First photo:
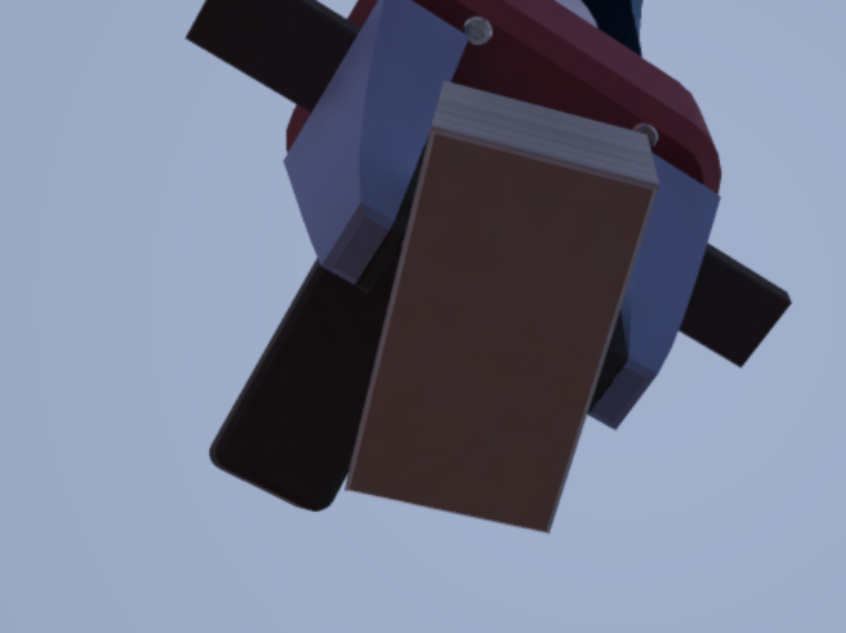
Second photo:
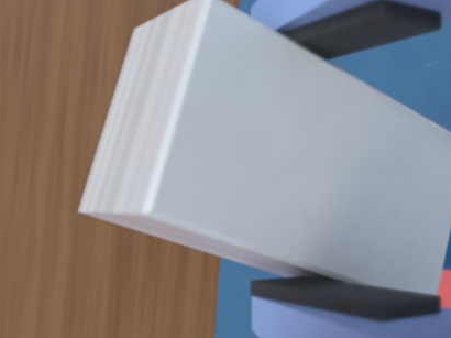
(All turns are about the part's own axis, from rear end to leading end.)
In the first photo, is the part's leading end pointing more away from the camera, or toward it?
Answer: Toward
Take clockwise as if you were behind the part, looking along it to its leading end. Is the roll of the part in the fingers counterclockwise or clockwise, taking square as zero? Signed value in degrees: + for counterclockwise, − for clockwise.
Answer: -18
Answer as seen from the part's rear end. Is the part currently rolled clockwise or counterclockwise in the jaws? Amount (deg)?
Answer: Clockwise, 18°
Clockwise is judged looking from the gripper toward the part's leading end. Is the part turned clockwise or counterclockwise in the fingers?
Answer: Clockwise
